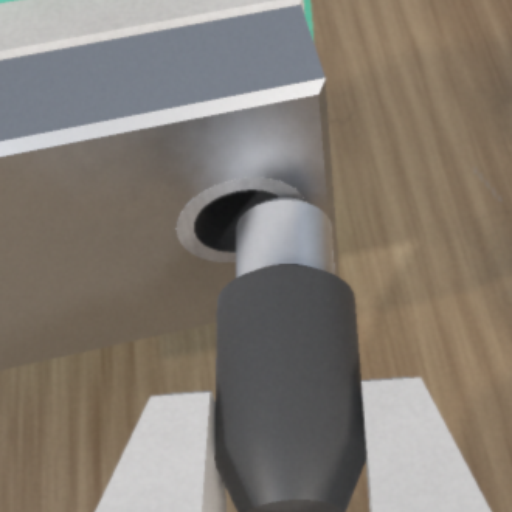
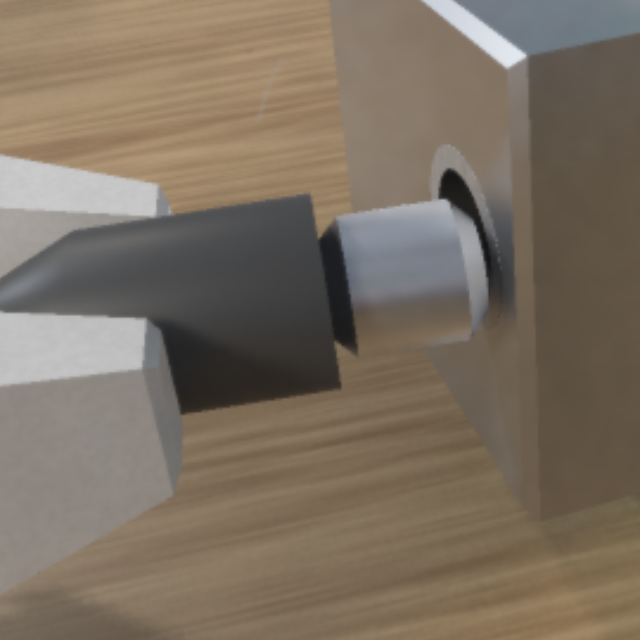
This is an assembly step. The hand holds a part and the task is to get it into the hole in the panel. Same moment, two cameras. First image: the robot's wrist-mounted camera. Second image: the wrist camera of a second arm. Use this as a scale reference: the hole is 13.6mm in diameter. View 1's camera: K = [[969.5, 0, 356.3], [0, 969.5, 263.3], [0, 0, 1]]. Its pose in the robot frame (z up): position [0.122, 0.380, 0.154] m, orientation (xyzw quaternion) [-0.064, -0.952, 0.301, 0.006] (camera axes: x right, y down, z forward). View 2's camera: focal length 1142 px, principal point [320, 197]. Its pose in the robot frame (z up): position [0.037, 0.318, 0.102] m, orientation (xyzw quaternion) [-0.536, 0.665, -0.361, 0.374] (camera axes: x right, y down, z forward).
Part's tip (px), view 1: [283, 217]
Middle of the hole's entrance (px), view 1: [242, 221]
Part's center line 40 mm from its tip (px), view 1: [292, 495]
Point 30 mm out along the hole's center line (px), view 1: [286, 411]
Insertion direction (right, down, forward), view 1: [-0.24, -0.79, 0.56]
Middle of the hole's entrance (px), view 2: [464, 237]
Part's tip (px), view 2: [477, 266]
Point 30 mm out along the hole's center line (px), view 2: [155, 310]
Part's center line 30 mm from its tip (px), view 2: [151, 318]
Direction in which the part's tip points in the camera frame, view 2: [0.99, -0.16, 0.02]
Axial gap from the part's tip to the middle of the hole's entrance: 1.0 mm
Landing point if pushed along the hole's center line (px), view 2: [487, 263]
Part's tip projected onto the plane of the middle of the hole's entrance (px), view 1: [282, 212]
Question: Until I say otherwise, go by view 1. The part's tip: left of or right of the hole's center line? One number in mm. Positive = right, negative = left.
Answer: 5.7
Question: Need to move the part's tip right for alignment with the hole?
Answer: No
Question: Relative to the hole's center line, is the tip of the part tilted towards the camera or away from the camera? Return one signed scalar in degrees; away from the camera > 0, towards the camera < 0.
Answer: -1
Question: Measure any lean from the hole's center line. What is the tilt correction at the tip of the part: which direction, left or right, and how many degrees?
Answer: Left, 10°
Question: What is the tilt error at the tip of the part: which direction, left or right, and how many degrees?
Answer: Right, 10°
